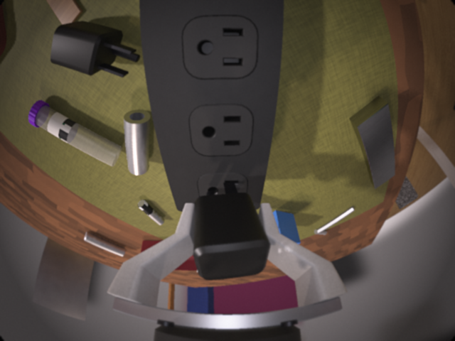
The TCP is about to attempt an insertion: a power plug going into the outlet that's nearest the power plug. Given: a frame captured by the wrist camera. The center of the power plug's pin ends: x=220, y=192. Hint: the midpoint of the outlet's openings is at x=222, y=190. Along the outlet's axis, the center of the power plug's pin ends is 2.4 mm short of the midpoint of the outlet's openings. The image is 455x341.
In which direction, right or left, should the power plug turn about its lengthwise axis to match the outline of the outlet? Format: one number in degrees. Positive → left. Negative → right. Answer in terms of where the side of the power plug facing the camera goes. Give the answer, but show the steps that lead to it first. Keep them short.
Across its tip, its midline runs from x=206, y=193 to x=233, y=191
Matched to the outlet, that would run from x=206, y=193 to x=233, y=191
So it's rolled about 0°
So: 0
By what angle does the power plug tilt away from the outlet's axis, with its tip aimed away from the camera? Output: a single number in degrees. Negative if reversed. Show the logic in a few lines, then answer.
If it were straight, the power plug would be seen about 46° from end-on
It's seen about 33° from end-on
Its tail end leans 46 - 33 = 13° towards the camera, so its tip points away from the camera
So: +13
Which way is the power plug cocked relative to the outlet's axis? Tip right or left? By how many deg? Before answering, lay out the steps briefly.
Tip at x=220, y=192
50 mm back along its center line: x=233, y=264
If it were straight, that would be at x=221, y=277
The difference has a component of 11.1 px right
At about 2.55 px/mm, that's 11.1 / 2.55 = 4.4 mm
Its tail end leans asin(4.4 / 50) = 5° that way, so its tip points left
So: left, 5°
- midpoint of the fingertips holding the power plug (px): x=227, y=216
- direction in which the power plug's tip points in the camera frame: [-0.13, -0.43, 0.89]
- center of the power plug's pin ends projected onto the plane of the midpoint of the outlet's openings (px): x=220, y=190
